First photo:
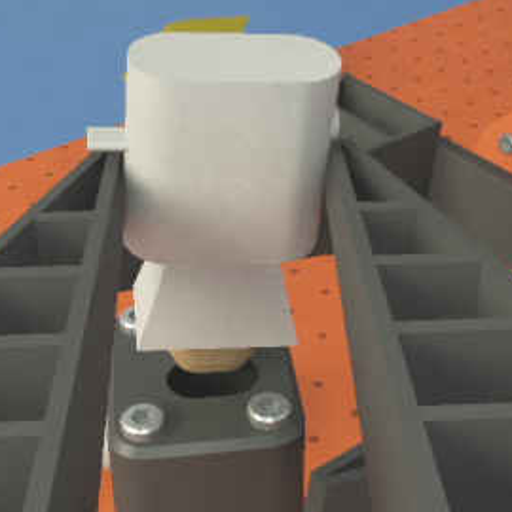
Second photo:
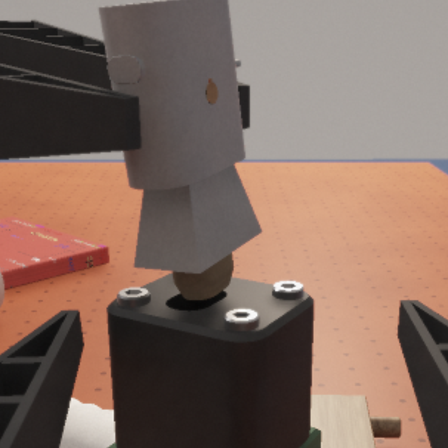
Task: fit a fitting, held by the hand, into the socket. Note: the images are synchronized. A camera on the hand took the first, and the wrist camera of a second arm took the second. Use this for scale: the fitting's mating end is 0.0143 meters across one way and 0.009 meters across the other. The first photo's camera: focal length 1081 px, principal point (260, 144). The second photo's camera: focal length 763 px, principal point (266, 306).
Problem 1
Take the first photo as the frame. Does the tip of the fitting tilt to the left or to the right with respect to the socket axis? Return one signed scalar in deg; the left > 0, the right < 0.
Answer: 5
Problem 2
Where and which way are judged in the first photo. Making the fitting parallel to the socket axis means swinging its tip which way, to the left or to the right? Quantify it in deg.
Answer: 5 degrees right
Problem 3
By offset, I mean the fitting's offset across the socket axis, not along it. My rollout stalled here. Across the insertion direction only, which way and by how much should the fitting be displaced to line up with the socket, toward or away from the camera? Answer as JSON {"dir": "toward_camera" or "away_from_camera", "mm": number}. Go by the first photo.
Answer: {"dir": "toward_camera", "mm": 2.2}
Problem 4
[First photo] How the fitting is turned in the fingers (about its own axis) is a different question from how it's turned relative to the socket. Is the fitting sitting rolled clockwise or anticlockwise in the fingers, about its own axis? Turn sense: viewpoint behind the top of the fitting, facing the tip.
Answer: anticlockwise
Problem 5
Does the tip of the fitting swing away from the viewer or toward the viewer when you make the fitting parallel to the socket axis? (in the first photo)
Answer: toward
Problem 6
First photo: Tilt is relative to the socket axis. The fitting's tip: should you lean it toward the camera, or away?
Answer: toward
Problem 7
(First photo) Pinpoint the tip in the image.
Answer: (210, 356)
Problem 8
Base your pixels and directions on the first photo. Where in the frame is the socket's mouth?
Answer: (212, 376)
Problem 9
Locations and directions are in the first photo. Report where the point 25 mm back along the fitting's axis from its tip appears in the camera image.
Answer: (220, 229)
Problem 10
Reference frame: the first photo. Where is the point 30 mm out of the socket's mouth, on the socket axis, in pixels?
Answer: (206, 214)
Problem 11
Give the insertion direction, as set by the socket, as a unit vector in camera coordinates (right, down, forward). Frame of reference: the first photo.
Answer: [0.01, 0.88, 0.48]
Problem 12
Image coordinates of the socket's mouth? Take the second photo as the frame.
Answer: (196, 298)
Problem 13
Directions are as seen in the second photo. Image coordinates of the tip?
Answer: (206, 289)
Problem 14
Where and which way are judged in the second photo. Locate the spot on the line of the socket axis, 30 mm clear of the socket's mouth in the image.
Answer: (193, 146)
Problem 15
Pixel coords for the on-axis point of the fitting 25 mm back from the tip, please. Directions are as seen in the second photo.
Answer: (189, 164)
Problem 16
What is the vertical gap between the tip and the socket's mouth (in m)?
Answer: 0.0023
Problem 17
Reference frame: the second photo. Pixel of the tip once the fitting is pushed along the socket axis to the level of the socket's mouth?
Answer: (206, 300)
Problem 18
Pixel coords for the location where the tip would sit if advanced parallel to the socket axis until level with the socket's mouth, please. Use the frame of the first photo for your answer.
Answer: (210, 367)
